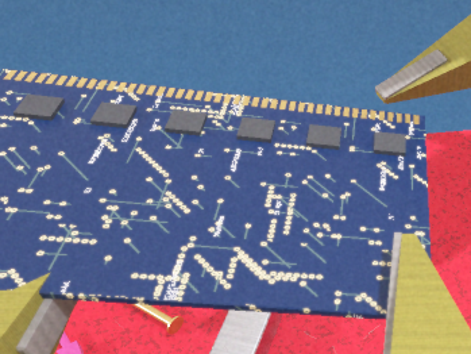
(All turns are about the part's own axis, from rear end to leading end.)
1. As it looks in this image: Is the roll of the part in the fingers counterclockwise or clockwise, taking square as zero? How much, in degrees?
7° clockwise

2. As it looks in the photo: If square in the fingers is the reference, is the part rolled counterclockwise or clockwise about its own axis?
Clockwise
